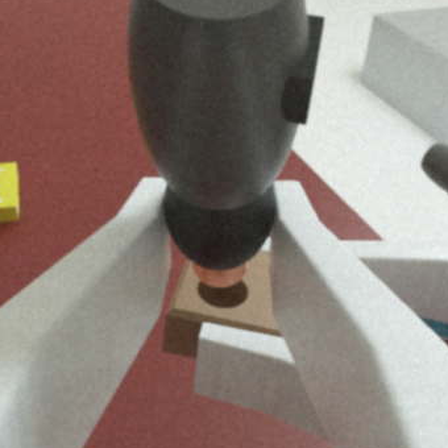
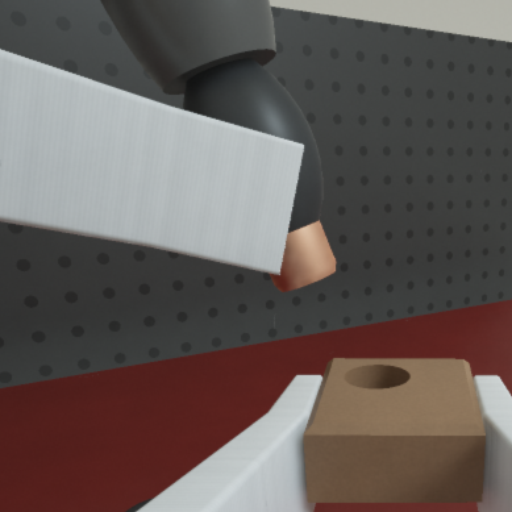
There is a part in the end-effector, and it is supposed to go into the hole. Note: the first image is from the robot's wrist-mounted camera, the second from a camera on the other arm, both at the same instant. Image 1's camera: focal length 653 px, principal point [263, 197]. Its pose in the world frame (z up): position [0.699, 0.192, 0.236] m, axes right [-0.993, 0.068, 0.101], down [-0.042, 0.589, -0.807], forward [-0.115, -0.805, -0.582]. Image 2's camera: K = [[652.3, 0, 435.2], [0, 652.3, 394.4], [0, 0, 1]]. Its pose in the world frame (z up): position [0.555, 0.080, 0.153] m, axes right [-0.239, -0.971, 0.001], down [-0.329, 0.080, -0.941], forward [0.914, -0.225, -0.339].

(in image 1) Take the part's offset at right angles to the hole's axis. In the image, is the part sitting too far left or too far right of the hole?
Left
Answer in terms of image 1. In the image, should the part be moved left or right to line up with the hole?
Right
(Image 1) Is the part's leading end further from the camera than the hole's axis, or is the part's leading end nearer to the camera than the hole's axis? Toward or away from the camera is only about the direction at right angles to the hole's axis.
Nearer
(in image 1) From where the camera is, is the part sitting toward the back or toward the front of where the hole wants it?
front
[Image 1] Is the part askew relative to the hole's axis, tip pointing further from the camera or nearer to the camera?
Further
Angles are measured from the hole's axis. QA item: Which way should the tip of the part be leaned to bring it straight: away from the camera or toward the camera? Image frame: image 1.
The tip should be leaned 20° toward the camera.
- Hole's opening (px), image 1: [222, 289]
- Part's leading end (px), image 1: [220, 265]
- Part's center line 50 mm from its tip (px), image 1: [219, 131]
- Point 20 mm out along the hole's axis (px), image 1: [232, 234]
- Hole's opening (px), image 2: [377, 376]
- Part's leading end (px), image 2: [308, 280]
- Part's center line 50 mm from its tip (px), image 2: [197, 18]
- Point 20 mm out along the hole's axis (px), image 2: [375, 285]
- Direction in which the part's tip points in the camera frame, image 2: [0.33, 0.88, 0.33]
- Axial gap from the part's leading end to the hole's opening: 20.7 mm
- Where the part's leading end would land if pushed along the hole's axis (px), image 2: [314, 374]
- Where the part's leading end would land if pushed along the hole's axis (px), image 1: [210, 324]
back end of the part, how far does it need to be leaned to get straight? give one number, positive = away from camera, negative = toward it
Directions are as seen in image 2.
-5°
